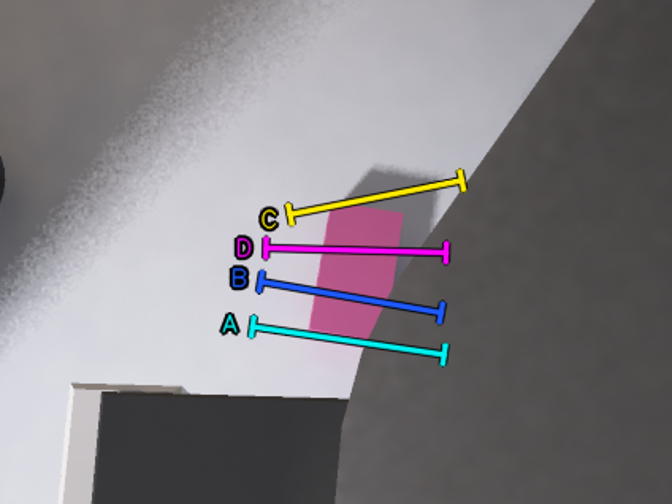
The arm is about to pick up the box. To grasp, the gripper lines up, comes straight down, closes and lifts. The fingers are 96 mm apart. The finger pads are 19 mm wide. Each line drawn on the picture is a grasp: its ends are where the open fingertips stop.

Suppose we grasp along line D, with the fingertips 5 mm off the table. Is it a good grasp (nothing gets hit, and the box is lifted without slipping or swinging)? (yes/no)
yes
